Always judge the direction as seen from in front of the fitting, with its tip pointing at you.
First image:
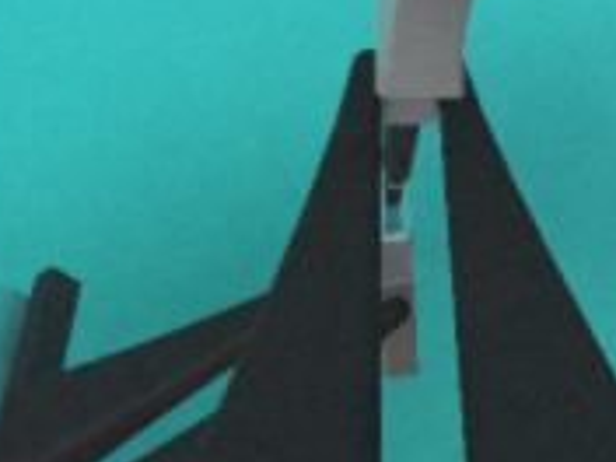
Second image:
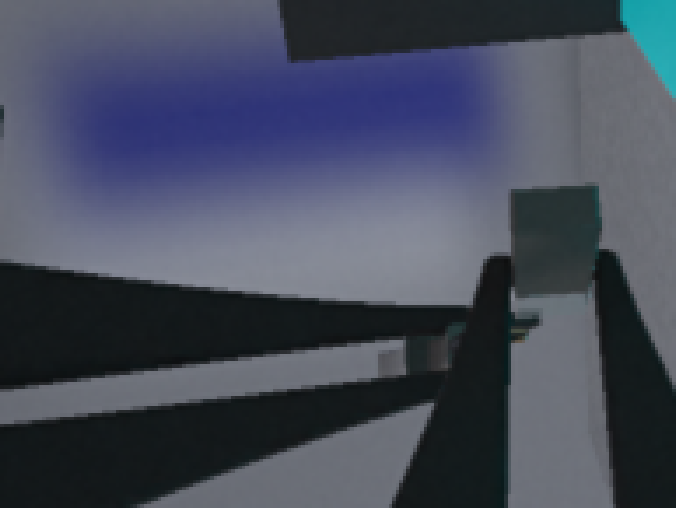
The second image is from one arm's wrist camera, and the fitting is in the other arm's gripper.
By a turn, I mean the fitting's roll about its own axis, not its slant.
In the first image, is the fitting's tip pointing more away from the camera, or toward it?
Away
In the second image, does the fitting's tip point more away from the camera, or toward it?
Toward
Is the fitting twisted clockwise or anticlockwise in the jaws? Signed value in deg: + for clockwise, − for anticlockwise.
-1
